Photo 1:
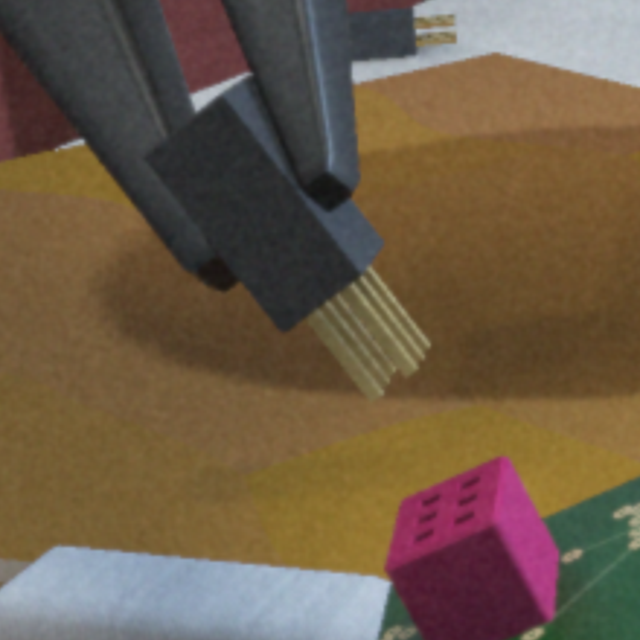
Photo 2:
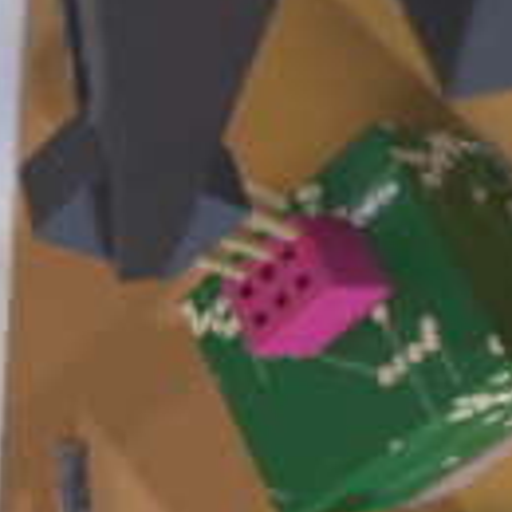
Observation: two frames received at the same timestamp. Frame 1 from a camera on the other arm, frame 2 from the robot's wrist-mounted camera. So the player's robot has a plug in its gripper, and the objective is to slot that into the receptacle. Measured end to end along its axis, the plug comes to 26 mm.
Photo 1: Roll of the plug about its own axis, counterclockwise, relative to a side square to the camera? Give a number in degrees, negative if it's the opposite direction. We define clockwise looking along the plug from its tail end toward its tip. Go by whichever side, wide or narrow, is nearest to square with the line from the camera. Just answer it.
-16

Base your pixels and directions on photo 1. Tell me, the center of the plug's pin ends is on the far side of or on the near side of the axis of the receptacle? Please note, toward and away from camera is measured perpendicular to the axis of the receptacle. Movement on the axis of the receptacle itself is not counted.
far side

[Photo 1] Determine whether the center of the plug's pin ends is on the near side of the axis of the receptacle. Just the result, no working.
no

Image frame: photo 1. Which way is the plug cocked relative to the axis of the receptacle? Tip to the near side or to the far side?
near side

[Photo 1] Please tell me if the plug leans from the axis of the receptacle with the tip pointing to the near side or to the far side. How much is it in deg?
near side, 9°

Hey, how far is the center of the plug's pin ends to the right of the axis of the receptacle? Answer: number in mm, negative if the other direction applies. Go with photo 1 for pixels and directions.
2.0

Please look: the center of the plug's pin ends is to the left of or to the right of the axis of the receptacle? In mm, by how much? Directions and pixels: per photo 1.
right, 2.0 mm
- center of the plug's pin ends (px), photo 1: (401, 373)
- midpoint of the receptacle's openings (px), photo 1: (445, 508)
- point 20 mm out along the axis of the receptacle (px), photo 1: (325, 287)
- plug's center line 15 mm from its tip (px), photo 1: (284, 223)
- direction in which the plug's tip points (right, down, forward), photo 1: [0.61, 0.77, 0.19]
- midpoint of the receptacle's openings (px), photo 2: (272, 285)
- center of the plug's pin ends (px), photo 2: (262, 239)
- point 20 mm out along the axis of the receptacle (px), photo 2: (136, 282)
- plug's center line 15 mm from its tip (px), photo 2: (153, 197)
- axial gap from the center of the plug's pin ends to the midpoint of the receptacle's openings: 9.2 mm
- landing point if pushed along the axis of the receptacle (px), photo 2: (321, 242)
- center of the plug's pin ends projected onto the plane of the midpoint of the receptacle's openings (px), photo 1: (453, 469)

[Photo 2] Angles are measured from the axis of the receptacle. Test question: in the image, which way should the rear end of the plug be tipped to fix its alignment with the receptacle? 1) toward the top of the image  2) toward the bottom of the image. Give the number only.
2

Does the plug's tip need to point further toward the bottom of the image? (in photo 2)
No
